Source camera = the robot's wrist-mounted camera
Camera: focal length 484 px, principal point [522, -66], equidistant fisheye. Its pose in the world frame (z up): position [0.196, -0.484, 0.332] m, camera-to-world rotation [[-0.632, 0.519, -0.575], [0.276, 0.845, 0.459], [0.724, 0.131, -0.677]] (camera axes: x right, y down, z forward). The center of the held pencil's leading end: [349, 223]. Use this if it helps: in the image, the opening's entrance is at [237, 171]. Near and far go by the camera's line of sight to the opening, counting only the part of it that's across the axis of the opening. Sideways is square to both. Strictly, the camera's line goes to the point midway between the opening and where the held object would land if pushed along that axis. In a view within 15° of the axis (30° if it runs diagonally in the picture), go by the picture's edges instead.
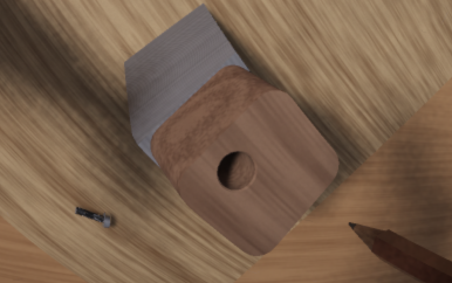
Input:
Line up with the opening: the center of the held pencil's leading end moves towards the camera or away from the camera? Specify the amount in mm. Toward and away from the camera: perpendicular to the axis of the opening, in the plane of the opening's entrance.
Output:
4.6 mm towards
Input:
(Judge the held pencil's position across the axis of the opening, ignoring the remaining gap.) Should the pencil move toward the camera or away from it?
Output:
toward
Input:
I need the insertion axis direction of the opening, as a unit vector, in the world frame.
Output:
[0.20, 0.00, -0.98]
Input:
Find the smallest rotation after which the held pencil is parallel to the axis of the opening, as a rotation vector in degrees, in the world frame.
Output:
[-2, 1, 0]
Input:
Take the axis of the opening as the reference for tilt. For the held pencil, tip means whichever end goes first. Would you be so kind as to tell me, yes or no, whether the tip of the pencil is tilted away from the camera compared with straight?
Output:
Yes
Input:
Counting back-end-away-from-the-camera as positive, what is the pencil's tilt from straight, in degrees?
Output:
-2 degrees
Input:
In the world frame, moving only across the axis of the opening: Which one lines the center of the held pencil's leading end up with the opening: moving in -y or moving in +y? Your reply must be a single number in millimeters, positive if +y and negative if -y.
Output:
-3.8
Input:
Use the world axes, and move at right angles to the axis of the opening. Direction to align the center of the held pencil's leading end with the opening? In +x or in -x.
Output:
+x
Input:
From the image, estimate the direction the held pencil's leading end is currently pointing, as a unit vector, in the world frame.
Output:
[0.22, 0.04, -0.98]
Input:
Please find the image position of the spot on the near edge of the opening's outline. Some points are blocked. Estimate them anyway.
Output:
[223, 159]
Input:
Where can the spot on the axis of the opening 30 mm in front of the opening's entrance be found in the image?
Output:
[271, 202]
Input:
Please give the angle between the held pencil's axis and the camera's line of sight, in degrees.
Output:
45
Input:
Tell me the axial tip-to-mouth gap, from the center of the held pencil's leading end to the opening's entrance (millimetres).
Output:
63.1
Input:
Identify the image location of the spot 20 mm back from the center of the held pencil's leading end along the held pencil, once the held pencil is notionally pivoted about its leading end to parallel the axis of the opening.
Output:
[389, 249]
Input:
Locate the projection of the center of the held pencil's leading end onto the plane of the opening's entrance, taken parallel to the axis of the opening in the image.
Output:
[260, 158]
